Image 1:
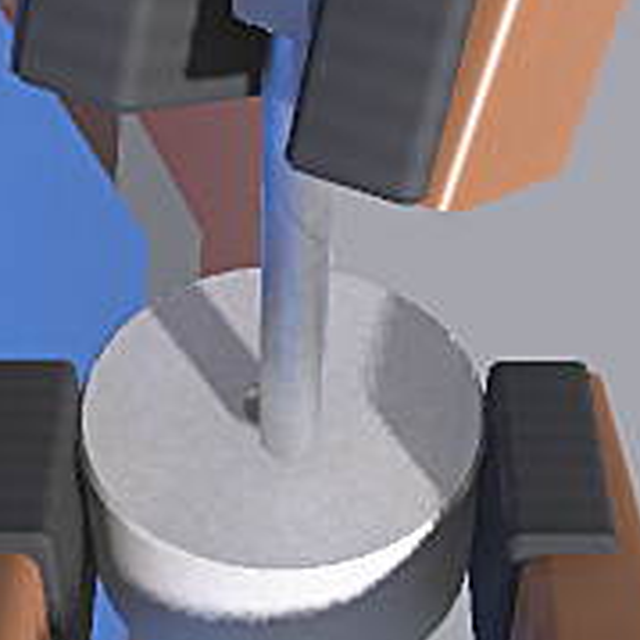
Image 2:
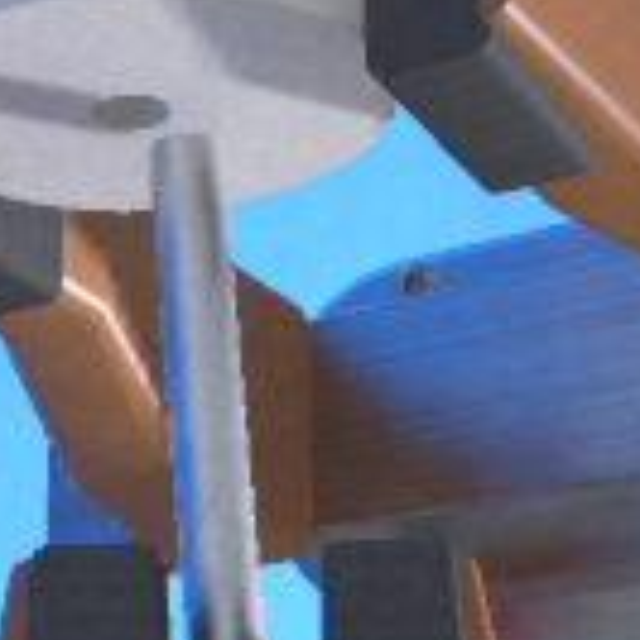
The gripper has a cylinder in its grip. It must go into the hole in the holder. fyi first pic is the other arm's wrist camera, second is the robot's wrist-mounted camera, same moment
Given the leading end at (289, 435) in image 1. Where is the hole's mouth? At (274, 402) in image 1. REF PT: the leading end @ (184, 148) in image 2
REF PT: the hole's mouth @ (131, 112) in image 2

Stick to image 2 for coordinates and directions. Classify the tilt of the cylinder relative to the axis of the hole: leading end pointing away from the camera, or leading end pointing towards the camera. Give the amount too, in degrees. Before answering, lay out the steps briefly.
If it were straight, the cylinder would be seen about 66° from end-on
It's seen about 67° from end-on
Its rear end leans 67 - 66 = 1° away from the camera, so its leading end points towards the camera
=> 1° towards
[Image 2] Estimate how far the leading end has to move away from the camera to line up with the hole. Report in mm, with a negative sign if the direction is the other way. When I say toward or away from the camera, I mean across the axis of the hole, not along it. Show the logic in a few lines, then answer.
Image 2: leading end at (184, 148), hole at (131, 112)
Image 1: leading end at (289, 435), hole at (274, 402)
Let g be the gap along the axis, d the offset away from image 2's camera, and s the offset to the right in image 2
s ≈ 3.1 mm
In image 2 it looks 2.2 mm out along the axis: 0.9 g + 0.43 d - 0.01 s = 2.2
In image 1 it looks -2.5 mm out along the axis: 0.65 g - 0.65 d - 0.39 s = -2.5
Solving: g = 1.0 mm, d = 3.0 mm
=> -3.0
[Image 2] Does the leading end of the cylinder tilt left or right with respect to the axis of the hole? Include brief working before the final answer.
Leading end at (184, 148)
20 mm back along its center line: (210, 460)
If it were straight, that would be at (196, 459)
The difference has a component of 14.0 px right
At about 16.77 px/mm, that's 14.0 / 16.77 = 0.8 mm
Its rear end leans asin(0.8 / 20) = 2° that way, so its leading end points left
=> Left
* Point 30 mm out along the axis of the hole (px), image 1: (270, 85)
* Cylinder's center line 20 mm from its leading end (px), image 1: (296, 246)
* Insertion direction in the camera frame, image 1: [0.00, 0.65, 0.76]
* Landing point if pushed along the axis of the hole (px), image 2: (183, 132)
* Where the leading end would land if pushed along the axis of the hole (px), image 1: (289, 444)
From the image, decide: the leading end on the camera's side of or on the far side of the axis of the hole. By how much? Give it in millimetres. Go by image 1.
4.2 mm to the camera's side
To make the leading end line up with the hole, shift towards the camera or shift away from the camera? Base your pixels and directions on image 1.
Away
